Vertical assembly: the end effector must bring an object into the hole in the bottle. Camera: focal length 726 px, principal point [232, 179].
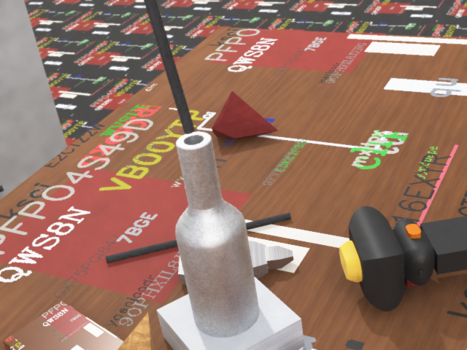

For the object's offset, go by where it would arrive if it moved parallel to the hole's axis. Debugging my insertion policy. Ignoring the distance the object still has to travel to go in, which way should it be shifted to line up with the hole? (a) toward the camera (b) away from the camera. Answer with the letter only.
b
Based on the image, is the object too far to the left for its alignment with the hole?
Yes
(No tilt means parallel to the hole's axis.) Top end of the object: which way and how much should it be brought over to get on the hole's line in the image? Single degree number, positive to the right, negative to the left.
5°
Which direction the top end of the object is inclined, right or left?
It is inclined to the left.
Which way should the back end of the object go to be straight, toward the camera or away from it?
Away from the camera, by 3°.
